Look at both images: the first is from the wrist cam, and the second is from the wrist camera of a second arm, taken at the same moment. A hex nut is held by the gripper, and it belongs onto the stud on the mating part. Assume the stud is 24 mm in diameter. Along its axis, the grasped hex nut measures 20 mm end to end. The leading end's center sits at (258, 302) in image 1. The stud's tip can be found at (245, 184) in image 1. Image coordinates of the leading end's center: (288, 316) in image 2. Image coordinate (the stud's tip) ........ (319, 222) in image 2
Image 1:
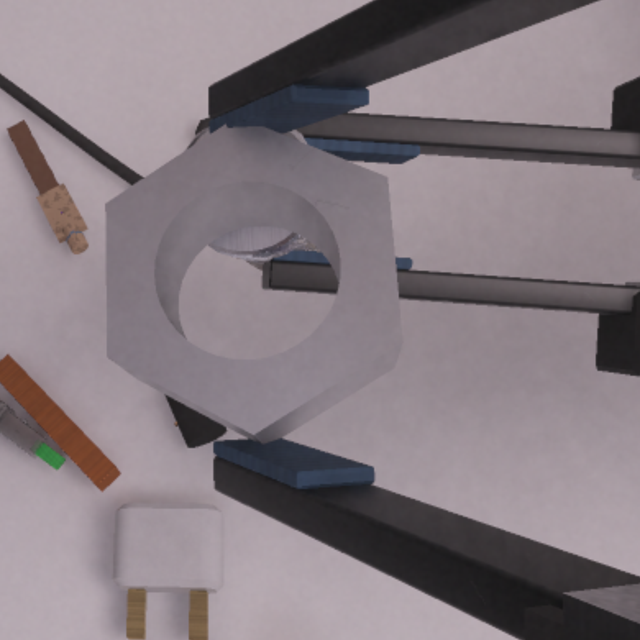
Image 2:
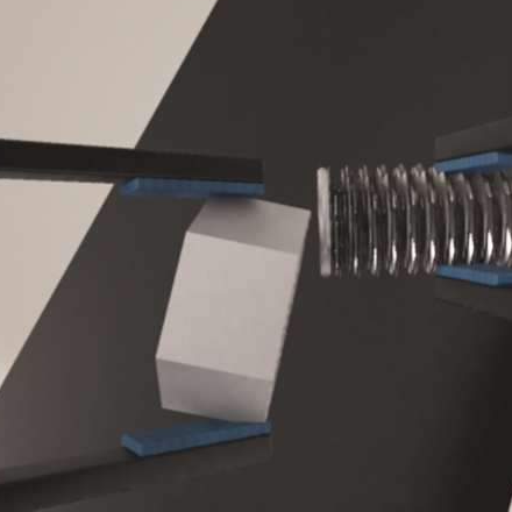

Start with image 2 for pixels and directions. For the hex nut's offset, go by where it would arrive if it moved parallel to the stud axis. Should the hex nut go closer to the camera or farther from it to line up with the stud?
Farther

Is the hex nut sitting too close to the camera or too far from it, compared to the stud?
Too close

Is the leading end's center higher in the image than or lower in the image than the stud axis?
Lower

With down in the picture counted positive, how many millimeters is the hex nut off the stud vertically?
19.1 mm

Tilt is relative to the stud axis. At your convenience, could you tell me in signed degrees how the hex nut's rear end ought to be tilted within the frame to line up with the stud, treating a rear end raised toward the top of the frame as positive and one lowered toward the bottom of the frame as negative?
-14°
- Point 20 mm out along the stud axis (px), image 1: (230, 169)
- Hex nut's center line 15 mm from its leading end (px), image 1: (249, 278)
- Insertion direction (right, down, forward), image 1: [0.28, 0.00, 0.96]
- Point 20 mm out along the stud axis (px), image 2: (222, 225)
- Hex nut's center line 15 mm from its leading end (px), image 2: (215, 301)
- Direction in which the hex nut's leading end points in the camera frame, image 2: [0.98, 0.21, 0.06]
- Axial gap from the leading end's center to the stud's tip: 6.9 mm
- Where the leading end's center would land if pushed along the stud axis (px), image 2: (322, 315)
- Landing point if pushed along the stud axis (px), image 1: (262, 301)
